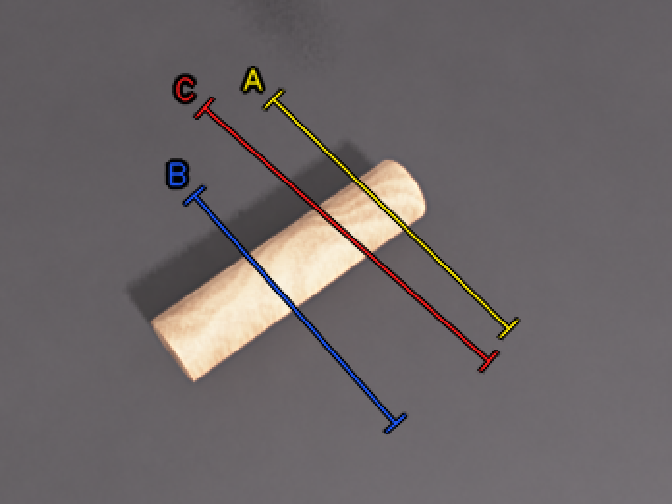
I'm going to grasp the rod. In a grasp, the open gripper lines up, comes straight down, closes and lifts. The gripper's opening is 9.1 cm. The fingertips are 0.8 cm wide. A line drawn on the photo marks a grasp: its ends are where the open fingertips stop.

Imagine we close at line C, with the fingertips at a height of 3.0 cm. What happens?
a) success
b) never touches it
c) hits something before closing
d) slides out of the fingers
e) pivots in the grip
b
